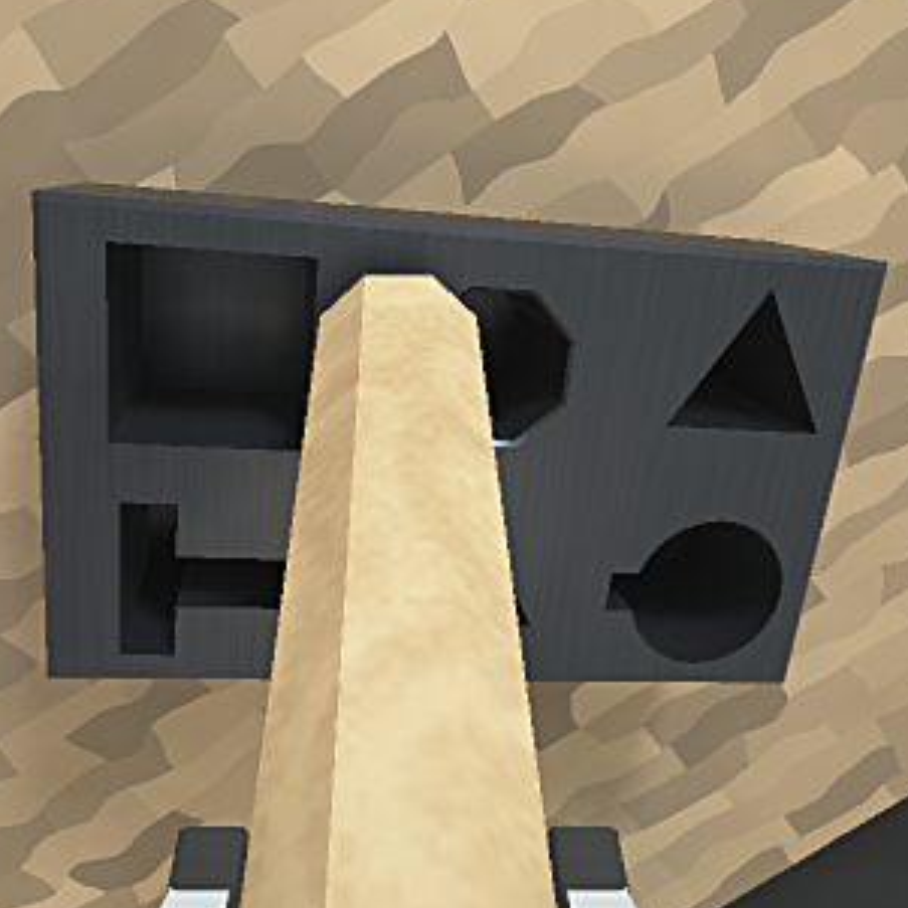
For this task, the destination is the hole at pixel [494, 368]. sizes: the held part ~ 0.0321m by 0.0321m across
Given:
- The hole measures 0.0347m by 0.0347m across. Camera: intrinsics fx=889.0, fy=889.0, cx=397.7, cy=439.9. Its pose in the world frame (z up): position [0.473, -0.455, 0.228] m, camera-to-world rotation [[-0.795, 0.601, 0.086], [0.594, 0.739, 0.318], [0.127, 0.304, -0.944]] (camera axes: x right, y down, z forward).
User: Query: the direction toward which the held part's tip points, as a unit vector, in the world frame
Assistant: [-0.30, -0.20, -0.93]

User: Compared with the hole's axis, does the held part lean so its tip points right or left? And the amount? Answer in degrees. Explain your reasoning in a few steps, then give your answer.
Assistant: Tip at (398, 344)
50 mm back along its center line: (398, 503)
If it were straight, that would be at (438, 408)
The difference has a component of 36.5 px left
At about 6.1 px/mm, that's 36.5 / 6.1 = 6.0 mm
Its back end leans asin(6.0 / 50) = 7° that way, so its tip points right
=> 7° right

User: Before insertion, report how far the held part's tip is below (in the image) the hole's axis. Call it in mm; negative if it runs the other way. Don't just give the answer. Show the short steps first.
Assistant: Tip at (398, 344), hole at (494, 368)
Gap along the axis ≈ 10.6 mm
Pushed straight in, it lands at (392, 334)
Its miss has a component of 36.8 px up in the image
Scale that way ≈ 4.36 px/mm
Offset = 36.8 / 4.36 = 8.4 mm
=> -8.4

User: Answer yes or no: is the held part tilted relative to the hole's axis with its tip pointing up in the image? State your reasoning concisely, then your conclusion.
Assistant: Tip at (398, 344)
50 mm back along its center line: (398, 503)
If it were straight, that would be at (438, 408)
The difference has a component of 100.5 px down in the image
At about 5.83 px/mm, that's 100.5 / 5.83 = 17.2 mm
Its back end leans asin(17.2 / 50) = 20° that way, so its tip points up in the image
=> Yes

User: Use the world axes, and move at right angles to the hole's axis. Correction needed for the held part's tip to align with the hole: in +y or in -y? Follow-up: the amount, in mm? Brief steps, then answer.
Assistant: Move right ≈ 23.4 mm, along [-0.80, 0.60, 0.00]
Move down in the image ≈ 8.4 mm, along [0.60, 0.80, 0.00]
y: 23.4 × 0.6 + 8.4 × 0.8 = 20.8 mm
=> 20.8 mm +y

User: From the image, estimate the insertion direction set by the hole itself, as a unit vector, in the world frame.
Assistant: [0.00, 0.00, -1.00]

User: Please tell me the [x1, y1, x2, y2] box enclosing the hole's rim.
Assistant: [417, 291, 570, 442]

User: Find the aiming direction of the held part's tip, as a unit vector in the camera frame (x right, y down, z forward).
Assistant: [0.00, -0.62, 0.79]

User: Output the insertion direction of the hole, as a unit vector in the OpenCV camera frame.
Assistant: [-0.13, -0.30, 0.94]
